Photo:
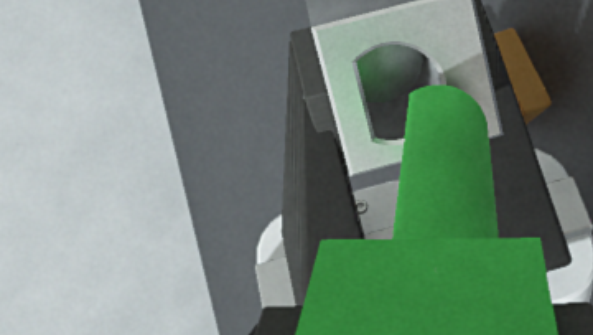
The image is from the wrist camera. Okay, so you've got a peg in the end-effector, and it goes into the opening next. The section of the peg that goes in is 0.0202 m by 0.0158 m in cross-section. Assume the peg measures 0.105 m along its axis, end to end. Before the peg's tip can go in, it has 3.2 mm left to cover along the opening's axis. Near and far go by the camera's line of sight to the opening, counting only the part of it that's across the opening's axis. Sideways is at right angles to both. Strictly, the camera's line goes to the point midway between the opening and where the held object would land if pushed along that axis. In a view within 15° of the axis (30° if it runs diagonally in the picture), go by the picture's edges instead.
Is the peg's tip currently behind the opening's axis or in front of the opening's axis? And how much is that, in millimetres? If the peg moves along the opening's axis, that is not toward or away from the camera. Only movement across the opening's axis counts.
Behind, 10 mm
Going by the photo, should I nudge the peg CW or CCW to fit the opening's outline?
Nudge it 11° CCW.
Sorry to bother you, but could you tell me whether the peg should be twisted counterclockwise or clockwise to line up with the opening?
Counterclockwise
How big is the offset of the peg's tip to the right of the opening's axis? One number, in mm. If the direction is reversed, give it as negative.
5
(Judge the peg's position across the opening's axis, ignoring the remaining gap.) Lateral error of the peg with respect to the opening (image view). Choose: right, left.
Right
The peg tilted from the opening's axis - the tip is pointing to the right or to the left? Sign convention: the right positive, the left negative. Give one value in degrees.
11
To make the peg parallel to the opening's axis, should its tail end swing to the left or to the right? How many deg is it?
Right, 11°
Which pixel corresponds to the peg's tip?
(438, 131)
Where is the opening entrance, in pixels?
(393, 94)
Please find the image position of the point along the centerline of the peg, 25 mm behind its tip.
(437, 182)
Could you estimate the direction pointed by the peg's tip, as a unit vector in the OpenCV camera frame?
[0.01, -0.28, 0.96]
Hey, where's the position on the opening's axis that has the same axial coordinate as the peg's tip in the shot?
(395, 98)
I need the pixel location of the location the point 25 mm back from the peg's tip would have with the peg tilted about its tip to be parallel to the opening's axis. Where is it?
(462, 175)
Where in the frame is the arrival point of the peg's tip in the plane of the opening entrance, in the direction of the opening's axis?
(436, 126)
